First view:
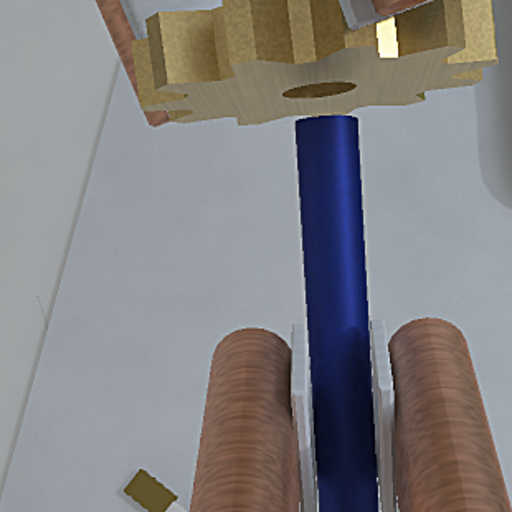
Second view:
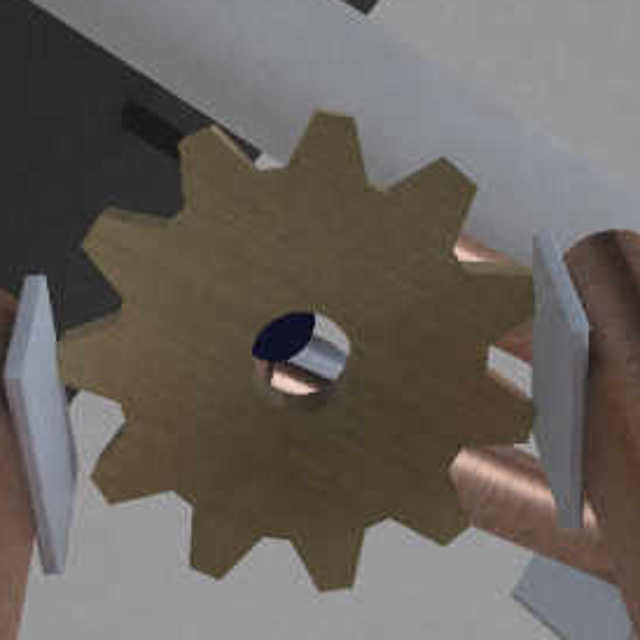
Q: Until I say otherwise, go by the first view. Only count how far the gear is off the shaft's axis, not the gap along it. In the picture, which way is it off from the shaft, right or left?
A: left
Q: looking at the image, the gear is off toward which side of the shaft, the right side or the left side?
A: the left side
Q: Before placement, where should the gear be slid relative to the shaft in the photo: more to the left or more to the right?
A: It should be slid more to the right.
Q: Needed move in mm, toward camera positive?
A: -2.9 mm
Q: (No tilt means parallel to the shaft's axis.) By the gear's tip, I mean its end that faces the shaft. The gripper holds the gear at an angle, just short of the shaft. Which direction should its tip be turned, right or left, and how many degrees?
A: Left, 3.5 degrees
